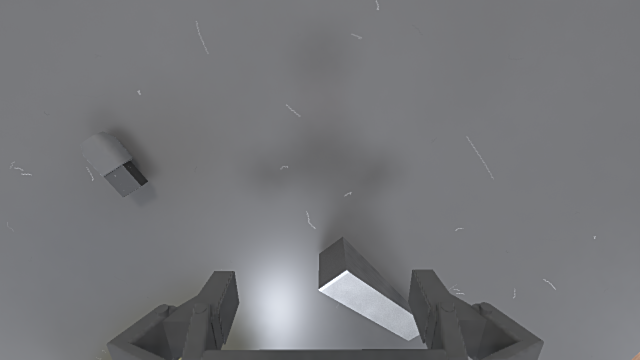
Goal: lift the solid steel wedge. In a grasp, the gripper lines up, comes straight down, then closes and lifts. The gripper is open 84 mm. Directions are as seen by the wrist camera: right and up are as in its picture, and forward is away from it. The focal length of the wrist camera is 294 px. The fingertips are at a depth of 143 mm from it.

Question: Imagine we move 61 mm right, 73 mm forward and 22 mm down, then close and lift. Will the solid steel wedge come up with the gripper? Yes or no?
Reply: No
